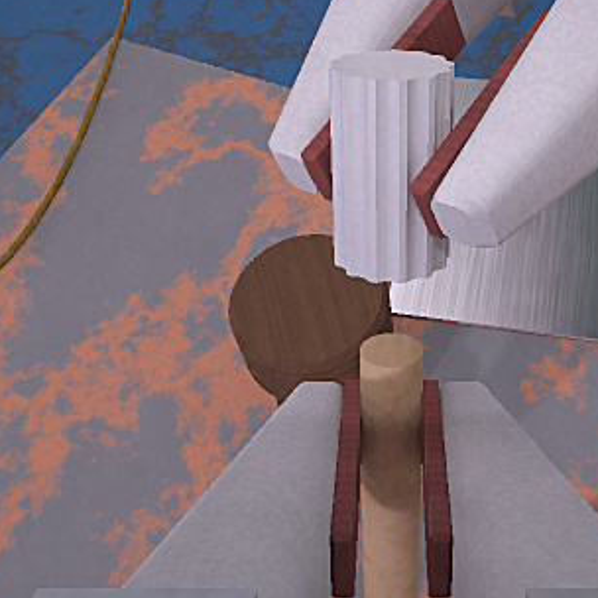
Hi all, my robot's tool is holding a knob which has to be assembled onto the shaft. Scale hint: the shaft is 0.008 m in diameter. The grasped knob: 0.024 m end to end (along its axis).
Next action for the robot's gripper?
It's lined up and straight, so guide it straight on.
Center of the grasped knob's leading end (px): (391, 256)
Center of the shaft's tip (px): (391, 349)
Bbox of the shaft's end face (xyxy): [360, 333, 422, 367]
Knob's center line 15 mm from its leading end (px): (391, 138)
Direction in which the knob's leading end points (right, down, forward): [0.00, 0.93, 0.37]
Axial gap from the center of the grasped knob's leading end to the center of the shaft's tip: 13 mm
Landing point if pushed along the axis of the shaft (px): (391, 349)
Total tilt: 0.0 deg
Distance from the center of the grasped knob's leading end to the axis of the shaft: 0 mm
